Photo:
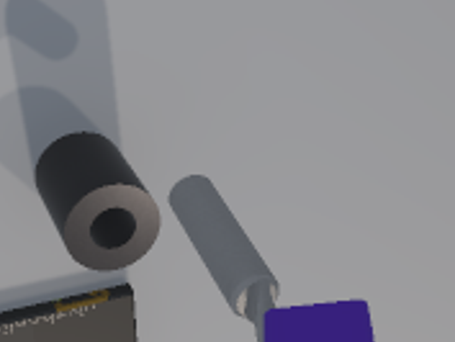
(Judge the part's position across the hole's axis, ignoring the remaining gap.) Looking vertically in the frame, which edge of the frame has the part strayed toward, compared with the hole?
The top edge
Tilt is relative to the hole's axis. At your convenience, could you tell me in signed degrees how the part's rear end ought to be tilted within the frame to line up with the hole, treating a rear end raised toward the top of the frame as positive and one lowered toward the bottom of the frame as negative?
+8.3°
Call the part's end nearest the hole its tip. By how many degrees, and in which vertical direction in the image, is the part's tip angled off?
8.3° up
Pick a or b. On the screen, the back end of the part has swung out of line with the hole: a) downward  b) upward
a
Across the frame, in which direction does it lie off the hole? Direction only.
right
